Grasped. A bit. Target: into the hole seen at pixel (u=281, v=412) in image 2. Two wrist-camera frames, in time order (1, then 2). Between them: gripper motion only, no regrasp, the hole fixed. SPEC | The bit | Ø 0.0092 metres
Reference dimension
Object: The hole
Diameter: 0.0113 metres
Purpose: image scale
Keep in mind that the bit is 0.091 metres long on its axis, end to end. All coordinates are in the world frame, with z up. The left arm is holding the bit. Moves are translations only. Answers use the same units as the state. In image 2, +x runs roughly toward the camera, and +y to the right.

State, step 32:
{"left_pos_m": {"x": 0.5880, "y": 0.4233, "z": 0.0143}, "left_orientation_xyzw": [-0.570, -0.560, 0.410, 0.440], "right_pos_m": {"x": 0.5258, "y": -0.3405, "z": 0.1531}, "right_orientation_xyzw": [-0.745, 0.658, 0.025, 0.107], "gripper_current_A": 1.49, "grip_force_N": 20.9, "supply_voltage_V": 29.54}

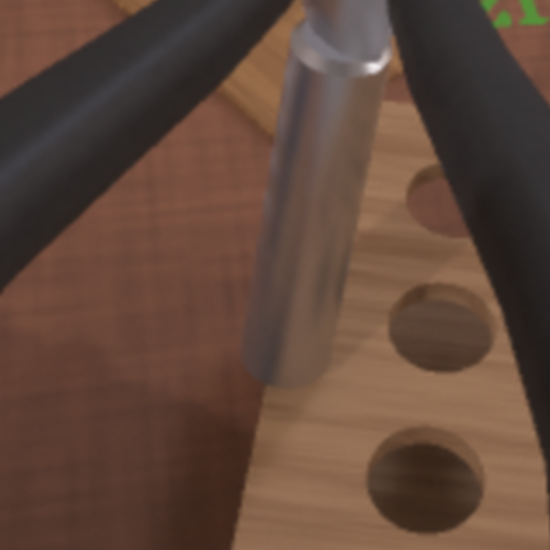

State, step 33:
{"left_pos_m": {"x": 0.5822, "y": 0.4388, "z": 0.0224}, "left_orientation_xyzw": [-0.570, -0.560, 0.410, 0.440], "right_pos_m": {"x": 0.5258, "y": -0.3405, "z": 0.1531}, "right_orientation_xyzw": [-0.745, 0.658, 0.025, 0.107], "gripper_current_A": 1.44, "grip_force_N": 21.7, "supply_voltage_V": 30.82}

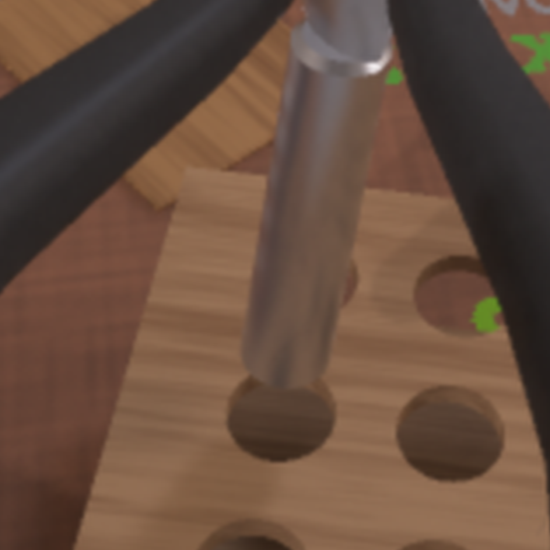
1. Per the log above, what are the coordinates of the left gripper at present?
{"x": 0.5822, "y": 0.4388, "z": 0.0224}
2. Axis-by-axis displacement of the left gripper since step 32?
{"x": -0.0058, "y": 0.0155, "z": 0.0081}
